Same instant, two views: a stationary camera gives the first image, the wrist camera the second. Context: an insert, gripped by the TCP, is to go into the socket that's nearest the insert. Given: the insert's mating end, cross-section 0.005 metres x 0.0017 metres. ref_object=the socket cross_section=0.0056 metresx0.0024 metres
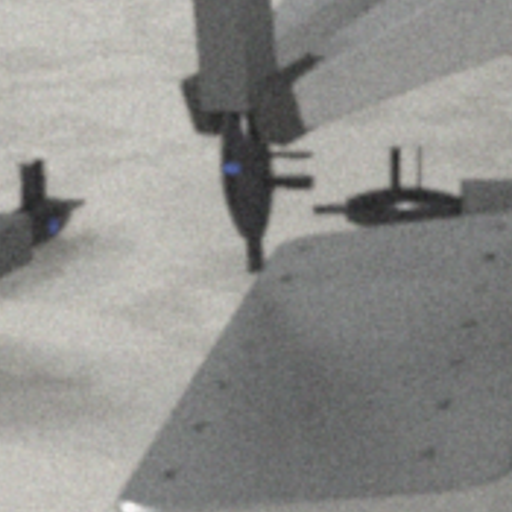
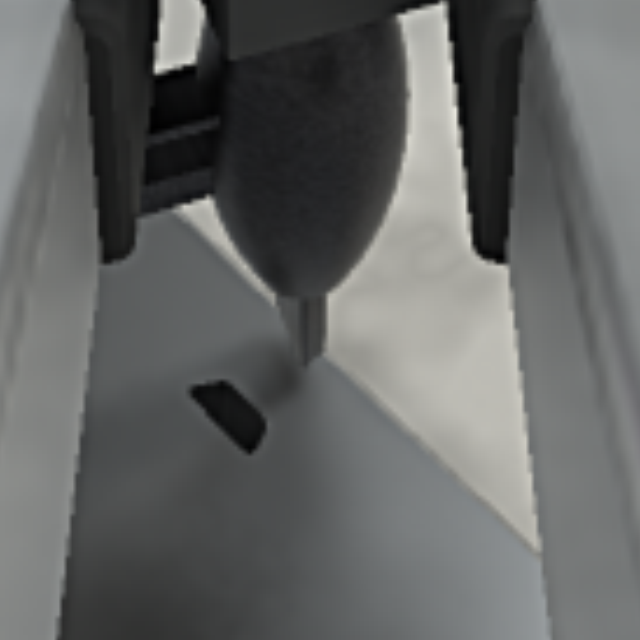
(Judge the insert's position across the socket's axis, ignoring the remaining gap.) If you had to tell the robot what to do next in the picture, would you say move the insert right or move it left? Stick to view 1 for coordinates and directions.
I'd say move it right.

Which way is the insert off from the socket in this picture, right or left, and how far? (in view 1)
Left, 5.8 mm

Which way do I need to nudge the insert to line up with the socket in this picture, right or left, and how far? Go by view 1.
Right, 5.8 mm

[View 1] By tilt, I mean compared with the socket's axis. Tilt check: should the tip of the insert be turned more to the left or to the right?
right
